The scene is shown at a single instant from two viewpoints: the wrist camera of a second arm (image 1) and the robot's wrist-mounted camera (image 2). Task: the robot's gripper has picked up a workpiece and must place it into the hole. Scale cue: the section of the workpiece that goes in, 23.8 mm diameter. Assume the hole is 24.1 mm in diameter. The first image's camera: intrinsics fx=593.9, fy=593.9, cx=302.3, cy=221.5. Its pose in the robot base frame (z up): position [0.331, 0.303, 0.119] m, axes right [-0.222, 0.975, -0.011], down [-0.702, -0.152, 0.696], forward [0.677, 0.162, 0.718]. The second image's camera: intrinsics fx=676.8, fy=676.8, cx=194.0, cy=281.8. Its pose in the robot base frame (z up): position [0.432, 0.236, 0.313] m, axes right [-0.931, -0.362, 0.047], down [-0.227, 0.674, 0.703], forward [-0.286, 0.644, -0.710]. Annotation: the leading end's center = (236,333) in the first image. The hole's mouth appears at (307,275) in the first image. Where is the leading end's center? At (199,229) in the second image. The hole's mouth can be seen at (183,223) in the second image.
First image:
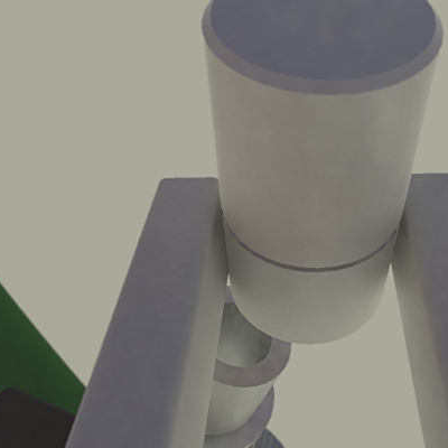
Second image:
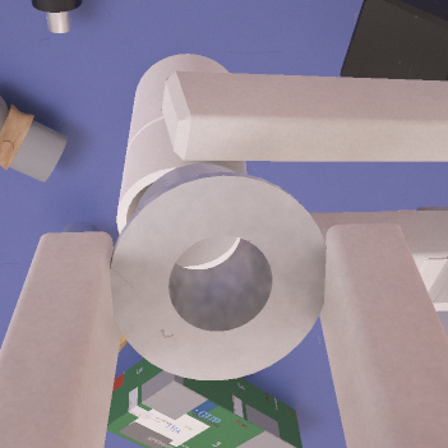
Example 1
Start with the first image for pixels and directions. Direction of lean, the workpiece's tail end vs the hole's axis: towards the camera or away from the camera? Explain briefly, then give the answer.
Leading end at (236,333)
10 mm back along its center line: (222,358)
If it were straight, that would be at (239,357)
The difference has a component of 2.5 px towards the camera
At about 4.23 px/mm, that's 2.5 / 4.23 = 0.6 mm
Its tail end leans asin(0.6 / 10) = 3° that way, so its leading end points away from the camera
Final answer: Towards
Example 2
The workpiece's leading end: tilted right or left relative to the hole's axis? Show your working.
Leading end at (236,333)
10 mm back along its center line: (222,358)
If it were straight, that would be at (239,357)
The difference has a component of 16.3 px left
At about 4.69 px/mm, that's 16.3 / 4.69 = 3.5 mm
Its tail end leans asin(3.5 / 10) = 20° that way, so its leading end points right
Final answer: Right
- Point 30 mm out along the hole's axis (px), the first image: (302,355)
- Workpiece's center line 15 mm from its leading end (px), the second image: (212,261)
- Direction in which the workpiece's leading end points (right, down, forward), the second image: [-0.12, -0.40, 0.91]
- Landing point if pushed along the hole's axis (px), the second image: (200,170)
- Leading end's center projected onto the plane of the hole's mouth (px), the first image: (231,280)
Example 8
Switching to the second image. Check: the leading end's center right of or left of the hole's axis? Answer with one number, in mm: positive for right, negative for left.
3.1
